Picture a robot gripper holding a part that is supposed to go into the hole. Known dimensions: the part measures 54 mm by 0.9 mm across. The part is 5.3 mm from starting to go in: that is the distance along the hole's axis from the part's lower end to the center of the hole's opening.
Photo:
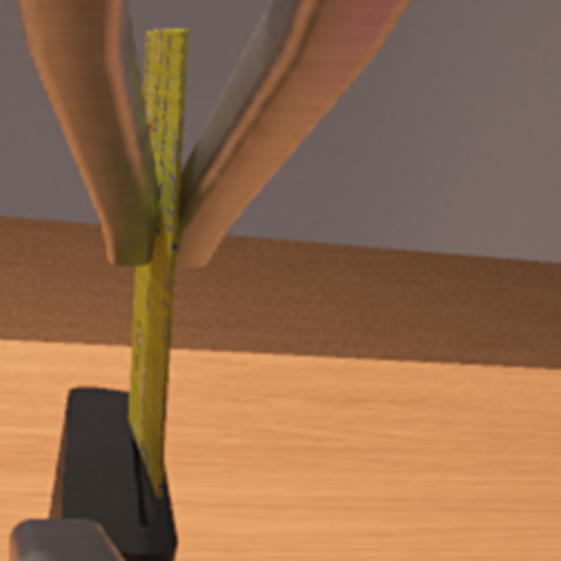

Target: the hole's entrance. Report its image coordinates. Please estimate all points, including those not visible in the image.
[139, 477]
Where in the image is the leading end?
[143, 455]
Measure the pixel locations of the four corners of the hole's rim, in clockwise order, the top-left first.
[132, 439], [137, 440], [147, 524], [141, 523]
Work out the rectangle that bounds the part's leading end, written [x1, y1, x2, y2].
[129, 420, 160, 496]
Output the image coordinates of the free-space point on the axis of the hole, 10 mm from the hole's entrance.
[147, 434]
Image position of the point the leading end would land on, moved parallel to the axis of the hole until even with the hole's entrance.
[139, 477]
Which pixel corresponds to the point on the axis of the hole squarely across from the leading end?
[143, 455]
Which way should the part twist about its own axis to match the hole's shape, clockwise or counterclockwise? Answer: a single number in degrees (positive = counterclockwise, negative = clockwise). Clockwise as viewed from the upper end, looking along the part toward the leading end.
-4
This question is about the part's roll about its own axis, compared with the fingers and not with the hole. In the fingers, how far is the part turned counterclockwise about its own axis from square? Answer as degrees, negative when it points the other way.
4
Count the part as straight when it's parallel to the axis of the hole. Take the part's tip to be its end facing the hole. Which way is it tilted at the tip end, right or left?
right
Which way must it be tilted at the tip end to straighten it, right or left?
left
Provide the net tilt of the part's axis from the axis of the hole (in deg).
7°
